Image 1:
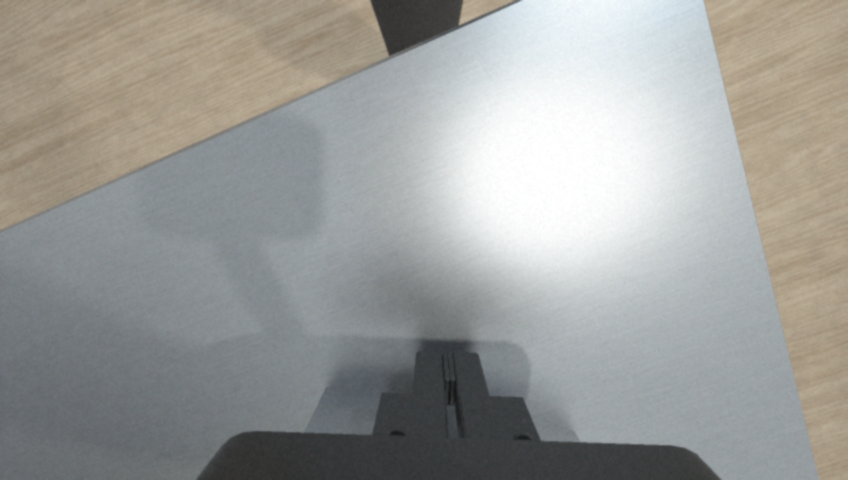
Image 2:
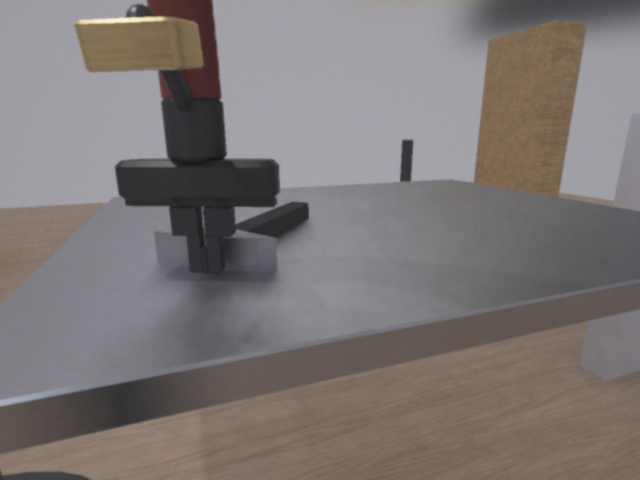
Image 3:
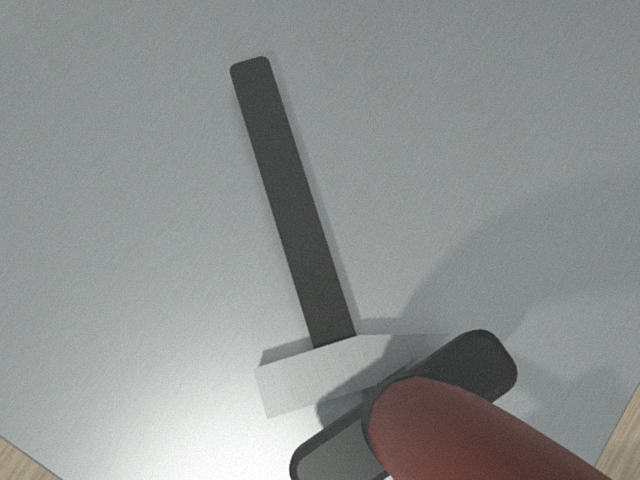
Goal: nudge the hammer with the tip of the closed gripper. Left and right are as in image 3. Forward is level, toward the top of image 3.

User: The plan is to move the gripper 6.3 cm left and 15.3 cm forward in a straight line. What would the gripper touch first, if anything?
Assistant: The hammer
